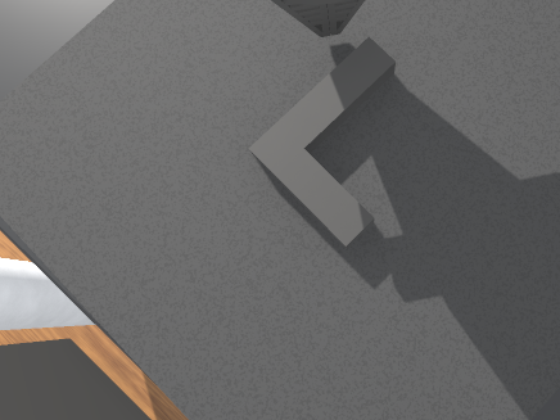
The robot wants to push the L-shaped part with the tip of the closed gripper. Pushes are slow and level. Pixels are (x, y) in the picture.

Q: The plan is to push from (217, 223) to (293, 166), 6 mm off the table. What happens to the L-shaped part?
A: It slides along with almost no turn.
